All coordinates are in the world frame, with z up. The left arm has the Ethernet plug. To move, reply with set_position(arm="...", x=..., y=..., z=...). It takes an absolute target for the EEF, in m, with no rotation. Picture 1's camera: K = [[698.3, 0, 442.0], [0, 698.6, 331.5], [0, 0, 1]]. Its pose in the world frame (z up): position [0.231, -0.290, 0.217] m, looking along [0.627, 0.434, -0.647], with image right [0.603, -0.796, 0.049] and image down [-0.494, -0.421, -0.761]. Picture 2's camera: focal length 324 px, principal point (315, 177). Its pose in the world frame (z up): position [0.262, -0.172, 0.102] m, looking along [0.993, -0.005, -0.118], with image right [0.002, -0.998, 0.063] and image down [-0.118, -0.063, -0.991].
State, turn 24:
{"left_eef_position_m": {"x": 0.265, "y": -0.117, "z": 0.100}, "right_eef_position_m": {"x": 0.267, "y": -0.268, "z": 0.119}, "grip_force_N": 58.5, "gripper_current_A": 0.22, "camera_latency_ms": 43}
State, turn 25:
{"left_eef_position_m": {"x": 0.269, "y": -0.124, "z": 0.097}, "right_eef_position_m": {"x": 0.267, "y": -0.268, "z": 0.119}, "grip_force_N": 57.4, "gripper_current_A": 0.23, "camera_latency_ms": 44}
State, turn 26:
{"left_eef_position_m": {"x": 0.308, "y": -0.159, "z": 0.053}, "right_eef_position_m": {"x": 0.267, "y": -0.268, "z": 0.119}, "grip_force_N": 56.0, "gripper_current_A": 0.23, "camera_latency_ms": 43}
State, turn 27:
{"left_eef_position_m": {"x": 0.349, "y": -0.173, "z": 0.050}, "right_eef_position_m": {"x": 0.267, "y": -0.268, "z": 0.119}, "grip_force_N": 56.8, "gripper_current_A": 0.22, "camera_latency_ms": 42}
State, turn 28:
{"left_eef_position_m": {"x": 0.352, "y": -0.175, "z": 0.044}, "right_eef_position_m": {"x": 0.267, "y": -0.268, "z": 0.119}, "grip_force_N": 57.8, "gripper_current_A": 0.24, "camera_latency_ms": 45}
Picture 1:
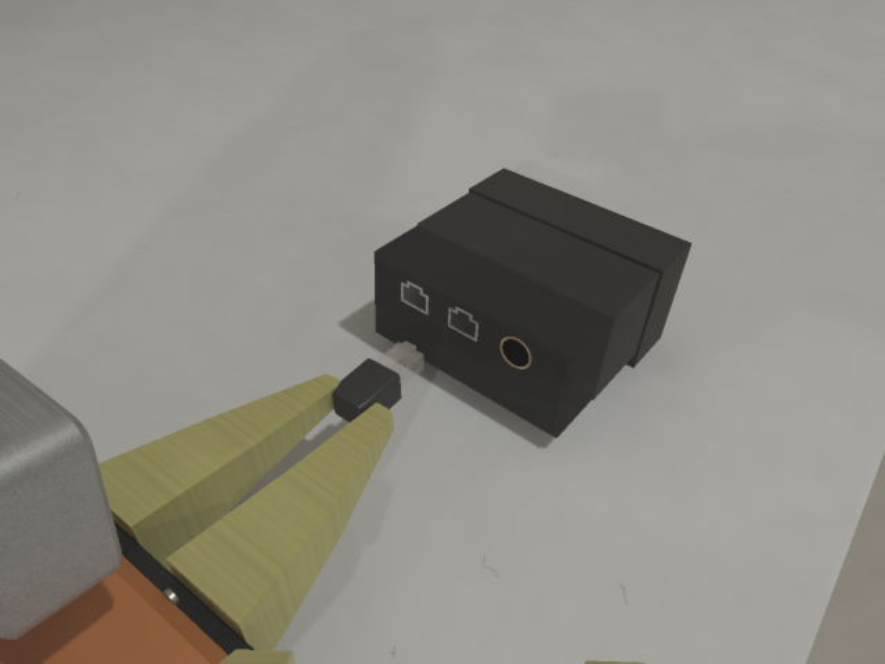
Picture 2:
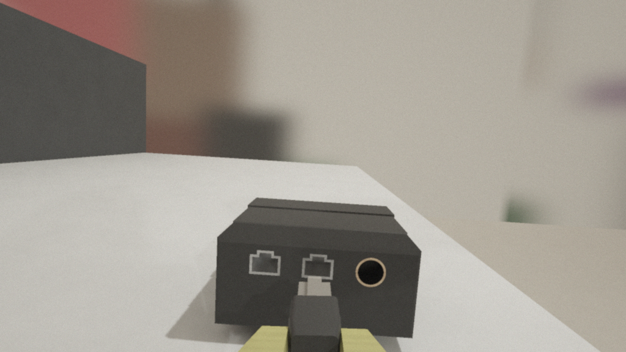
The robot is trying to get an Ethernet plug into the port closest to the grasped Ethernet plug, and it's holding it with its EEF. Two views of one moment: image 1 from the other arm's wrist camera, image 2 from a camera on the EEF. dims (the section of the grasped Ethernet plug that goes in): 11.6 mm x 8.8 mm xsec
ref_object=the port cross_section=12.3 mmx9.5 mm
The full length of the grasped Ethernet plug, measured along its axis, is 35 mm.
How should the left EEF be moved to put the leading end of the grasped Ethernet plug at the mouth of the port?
set_position(arm="left", x=0.382, y=-0.177, z=0.040)
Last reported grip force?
57.8 N
